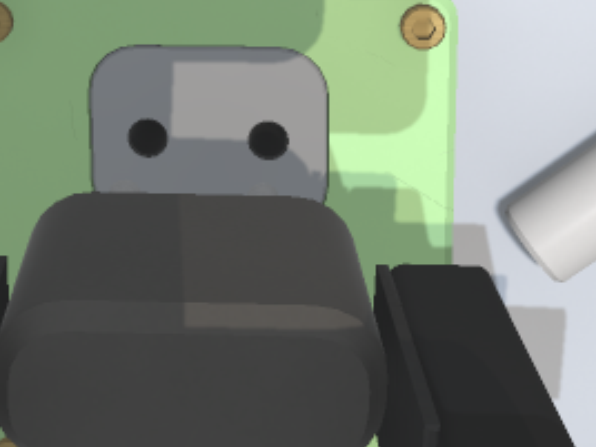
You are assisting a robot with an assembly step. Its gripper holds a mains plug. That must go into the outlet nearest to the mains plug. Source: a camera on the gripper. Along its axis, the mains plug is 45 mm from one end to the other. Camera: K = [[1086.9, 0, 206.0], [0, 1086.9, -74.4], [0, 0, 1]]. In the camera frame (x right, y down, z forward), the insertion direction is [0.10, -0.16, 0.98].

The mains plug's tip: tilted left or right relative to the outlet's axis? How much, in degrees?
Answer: left, 6°
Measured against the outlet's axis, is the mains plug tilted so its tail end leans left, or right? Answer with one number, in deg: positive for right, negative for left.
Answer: 6
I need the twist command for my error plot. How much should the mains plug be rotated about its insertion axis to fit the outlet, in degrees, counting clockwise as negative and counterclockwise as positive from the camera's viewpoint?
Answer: 2°
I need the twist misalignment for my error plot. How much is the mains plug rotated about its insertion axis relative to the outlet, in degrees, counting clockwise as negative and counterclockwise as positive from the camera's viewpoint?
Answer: -2°
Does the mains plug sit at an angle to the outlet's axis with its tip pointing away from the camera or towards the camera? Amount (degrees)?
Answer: towards, 1°
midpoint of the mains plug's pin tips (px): (193, 194)
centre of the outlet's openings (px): (207, 139)
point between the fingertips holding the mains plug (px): (190, 328)
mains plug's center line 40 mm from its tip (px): (189, 367)
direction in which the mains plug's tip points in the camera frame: [0.00, -0.20, 0.98]
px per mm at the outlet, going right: 6.4
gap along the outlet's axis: 20.5 mm
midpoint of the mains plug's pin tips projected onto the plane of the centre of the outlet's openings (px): (207, 141)
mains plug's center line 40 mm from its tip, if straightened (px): (152, 352)
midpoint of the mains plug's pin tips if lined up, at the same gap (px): (193, 192)
